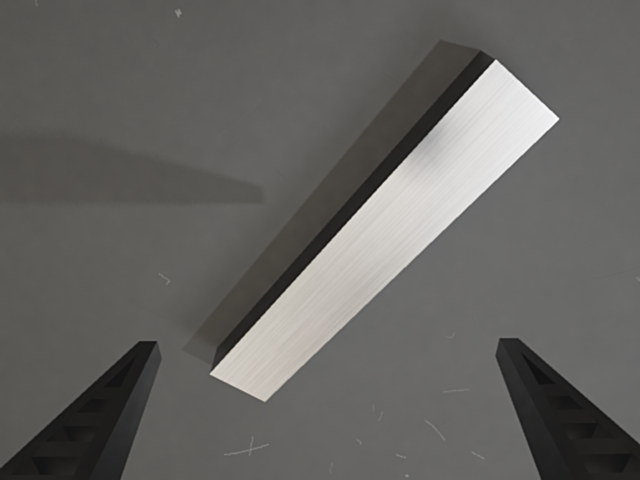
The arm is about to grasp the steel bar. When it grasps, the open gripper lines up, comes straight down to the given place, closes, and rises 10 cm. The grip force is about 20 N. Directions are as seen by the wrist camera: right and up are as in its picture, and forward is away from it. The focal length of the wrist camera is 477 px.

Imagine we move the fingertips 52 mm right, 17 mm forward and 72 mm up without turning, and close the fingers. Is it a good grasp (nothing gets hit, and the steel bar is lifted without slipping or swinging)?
No.

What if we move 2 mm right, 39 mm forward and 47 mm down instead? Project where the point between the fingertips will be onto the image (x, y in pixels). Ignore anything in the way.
(331, 463)

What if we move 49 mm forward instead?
(325, 316)
